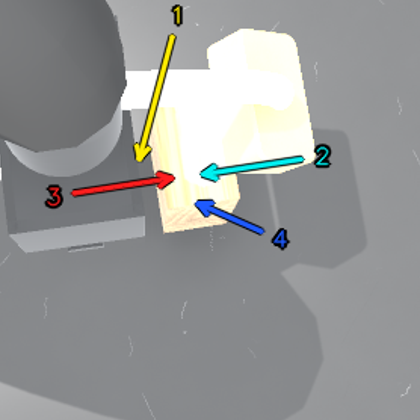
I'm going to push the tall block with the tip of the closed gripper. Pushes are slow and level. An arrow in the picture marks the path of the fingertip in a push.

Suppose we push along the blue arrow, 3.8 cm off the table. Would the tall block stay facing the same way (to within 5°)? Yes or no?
No

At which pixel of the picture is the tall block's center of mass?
(190, 165)

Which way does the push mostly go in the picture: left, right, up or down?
left

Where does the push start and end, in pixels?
From (261, 231) to (198, 203)
